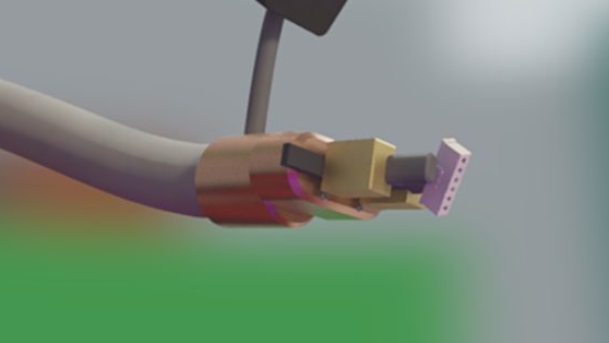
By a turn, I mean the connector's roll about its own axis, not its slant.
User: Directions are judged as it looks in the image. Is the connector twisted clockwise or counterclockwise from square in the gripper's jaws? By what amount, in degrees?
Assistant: counterclockwise, 18.7°
